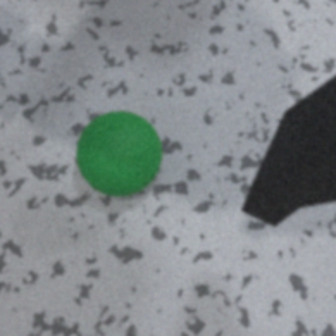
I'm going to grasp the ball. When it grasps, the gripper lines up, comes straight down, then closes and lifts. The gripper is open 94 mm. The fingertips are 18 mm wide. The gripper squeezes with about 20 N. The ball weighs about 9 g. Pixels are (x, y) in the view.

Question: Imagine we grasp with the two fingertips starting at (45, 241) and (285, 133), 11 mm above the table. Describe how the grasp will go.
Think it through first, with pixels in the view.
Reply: Way in: clear.
The fingers overlap it by 17 mm from their tips.
They only catch its edge, so the first finger pushes it aside.
Answer: A finger catches its edge, and pushes it aside.
